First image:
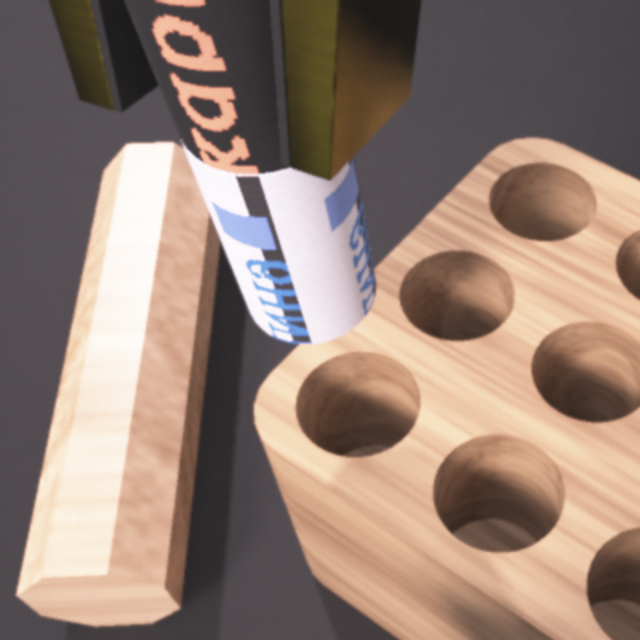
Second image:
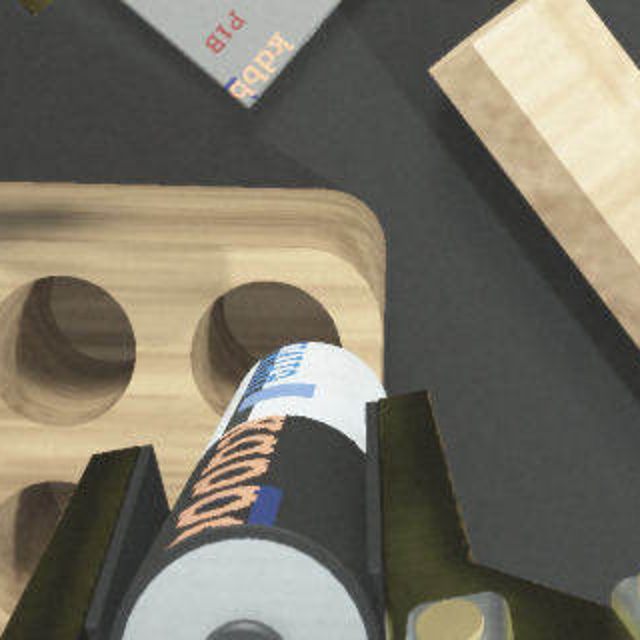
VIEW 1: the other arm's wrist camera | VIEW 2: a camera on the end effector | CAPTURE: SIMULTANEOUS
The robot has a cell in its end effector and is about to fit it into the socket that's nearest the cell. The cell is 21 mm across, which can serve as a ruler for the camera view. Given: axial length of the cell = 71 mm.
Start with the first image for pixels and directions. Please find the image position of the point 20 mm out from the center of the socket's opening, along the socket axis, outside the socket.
[346, 336]
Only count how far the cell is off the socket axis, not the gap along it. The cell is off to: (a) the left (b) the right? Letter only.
a
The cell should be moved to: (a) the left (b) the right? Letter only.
b
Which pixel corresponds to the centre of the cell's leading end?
[312, 291]
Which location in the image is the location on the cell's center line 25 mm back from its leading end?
[281, 182]
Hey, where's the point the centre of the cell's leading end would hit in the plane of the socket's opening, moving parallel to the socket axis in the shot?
[330, 372]
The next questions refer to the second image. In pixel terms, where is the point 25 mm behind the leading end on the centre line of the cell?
[295, 481]
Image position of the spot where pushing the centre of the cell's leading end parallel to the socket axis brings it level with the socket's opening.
[322, 372]
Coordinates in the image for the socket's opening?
[266, 356]
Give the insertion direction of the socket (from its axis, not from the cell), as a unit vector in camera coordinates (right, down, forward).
[0.00, -0.01, 1.00]
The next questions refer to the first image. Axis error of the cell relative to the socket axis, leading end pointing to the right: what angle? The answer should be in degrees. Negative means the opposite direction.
2
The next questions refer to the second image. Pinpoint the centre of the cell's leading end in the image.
[311, 422]
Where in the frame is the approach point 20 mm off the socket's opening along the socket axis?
[250, 396]
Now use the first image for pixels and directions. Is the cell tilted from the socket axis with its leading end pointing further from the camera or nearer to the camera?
further
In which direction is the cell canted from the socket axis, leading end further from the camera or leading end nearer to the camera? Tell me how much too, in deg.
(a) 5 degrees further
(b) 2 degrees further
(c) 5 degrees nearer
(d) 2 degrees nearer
b
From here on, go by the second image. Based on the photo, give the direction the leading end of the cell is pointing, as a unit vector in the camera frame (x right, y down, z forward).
[0.01, 0.04, 1.00]
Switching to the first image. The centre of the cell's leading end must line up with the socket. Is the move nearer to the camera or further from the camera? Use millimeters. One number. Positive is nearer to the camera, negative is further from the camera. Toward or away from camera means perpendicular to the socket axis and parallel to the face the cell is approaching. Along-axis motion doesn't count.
7.7
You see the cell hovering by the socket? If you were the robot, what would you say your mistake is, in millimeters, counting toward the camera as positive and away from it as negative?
-7.7 mm
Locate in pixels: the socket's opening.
[358, 402]
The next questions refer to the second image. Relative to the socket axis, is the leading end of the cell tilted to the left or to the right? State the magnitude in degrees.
1 degree right
